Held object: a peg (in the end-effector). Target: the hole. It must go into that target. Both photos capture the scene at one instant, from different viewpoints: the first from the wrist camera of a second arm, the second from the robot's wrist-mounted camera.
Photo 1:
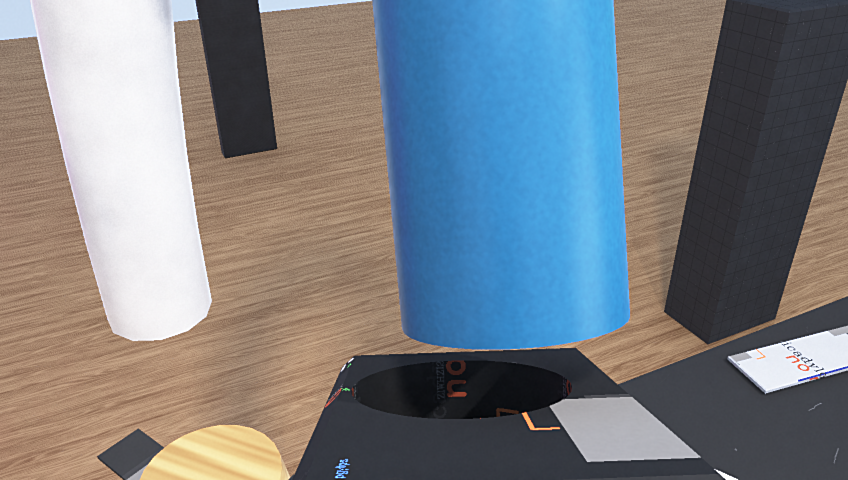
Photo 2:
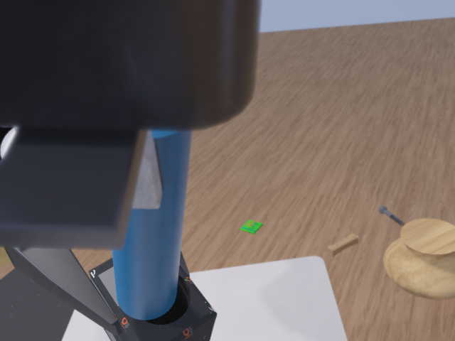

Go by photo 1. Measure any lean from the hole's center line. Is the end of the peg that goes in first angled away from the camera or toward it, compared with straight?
away

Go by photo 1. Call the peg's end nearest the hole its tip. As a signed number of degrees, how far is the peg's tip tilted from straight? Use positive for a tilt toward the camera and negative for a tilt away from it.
-3.7°

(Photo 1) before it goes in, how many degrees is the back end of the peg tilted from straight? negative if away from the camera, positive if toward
+3.7°

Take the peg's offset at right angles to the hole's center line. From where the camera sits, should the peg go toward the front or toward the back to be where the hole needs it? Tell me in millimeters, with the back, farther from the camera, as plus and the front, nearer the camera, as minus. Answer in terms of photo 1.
+2 mm

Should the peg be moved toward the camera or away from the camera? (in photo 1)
away from the camera

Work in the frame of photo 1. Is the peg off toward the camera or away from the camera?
toward the camera

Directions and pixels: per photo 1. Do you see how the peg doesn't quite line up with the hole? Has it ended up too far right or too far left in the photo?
It's ended up too far right.

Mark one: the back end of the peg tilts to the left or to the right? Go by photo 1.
left

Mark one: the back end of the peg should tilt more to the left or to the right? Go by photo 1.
right

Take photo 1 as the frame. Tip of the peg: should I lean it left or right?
Left.
